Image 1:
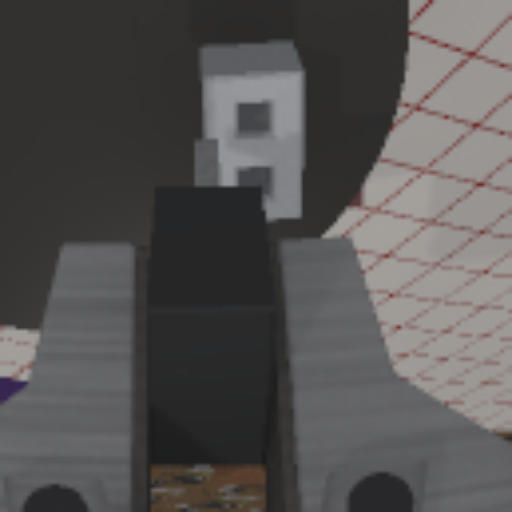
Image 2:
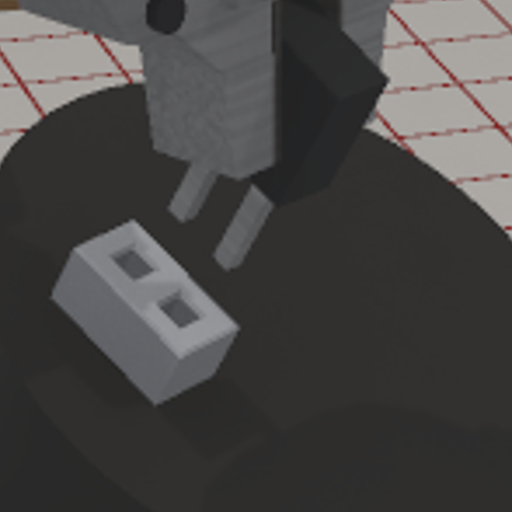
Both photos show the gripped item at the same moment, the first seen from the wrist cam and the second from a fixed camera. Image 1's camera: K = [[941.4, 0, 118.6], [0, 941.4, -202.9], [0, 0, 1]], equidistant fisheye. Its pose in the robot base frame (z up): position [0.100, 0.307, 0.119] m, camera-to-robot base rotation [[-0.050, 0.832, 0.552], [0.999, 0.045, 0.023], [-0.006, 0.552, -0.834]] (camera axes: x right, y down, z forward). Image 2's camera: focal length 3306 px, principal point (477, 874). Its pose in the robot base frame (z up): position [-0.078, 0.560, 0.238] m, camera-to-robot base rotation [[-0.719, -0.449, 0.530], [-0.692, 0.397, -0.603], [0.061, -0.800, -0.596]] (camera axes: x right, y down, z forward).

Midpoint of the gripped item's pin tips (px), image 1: (205, 183)
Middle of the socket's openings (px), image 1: (255, 152)
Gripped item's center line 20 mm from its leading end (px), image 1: (208, 299)
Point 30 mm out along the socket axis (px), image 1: (290, 323)
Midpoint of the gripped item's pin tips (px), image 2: (204, 236)
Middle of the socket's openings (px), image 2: (158, 286)
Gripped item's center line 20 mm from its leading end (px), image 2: (270, 114)
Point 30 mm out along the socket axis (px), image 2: (251, 104)
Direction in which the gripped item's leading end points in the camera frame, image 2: [-0.43, 0.55, 0.71]
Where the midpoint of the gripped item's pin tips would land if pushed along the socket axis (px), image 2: (187, 268)
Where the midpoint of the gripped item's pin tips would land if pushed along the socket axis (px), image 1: (203, 158)

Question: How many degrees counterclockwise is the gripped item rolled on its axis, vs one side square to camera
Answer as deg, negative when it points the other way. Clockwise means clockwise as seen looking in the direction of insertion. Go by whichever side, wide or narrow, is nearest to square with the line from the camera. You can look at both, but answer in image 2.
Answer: -26

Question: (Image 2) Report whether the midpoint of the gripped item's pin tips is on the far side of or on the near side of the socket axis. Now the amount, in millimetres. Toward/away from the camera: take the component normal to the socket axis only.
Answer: Far side, 5 mm

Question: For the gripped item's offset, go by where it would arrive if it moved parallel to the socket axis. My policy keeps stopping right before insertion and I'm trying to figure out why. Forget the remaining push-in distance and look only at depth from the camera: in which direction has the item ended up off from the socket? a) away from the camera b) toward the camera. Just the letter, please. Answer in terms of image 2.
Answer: a
